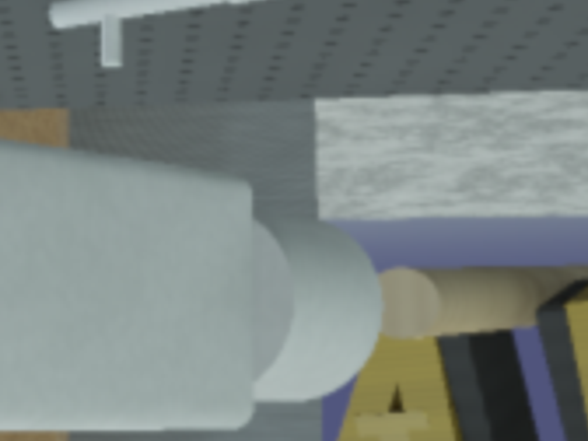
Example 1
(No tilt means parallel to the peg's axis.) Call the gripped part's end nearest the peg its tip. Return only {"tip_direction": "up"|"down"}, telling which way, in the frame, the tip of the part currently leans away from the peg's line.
{"tip_direction": "down"}
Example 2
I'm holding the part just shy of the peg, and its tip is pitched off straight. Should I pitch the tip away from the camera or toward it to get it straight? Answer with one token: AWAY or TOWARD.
AWAY
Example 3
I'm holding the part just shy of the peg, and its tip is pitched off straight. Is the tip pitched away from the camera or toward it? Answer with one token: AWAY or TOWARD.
TOWARD
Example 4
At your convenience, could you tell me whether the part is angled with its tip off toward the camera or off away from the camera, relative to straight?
Toward
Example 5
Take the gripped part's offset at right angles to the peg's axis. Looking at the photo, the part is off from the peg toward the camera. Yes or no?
Yes
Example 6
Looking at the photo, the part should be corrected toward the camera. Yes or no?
No
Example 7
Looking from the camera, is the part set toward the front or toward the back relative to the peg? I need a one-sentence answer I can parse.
It is set toward the front.
